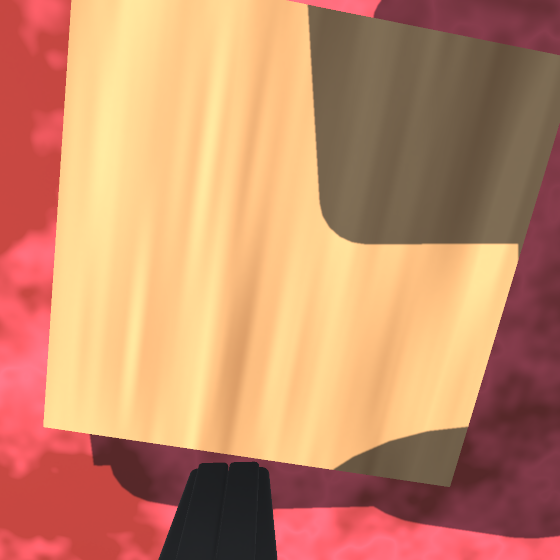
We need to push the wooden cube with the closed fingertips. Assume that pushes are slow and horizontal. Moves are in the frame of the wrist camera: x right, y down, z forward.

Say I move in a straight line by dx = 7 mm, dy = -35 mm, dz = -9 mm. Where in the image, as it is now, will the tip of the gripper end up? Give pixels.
[264, 348]

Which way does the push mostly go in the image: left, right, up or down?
up

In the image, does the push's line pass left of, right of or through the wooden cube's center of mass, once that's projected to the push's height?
Through it

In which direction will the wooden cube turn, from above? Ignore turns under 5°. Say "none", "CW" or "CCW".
none
